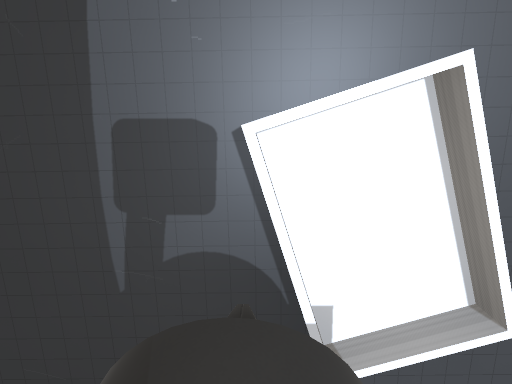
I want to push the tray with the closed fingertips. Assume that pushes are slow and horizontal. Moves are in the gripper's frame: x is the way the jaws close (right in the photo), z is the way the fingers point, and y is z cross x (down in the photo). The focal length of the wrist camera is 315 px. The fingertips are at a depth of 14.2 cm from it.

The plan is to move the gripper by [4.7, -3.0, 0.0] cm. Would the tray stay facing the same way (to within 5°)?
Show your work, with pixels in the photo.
The push goes from [243, 308] to [349, 245].
In the photo, it goes mostly right.
The center of mass is at [375, 225].
The push's line passes through the center of mass.
Pushing right, through the center of mass, slides it with almost no turn.
Answer: Yes

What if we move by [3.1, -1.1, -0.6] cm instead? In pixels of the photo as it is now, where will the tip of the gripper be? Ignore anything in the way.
[315, 291]

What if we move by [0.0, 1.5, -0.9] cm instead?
[243, 352]

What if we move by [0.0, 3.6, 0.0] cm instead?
[245, 376]
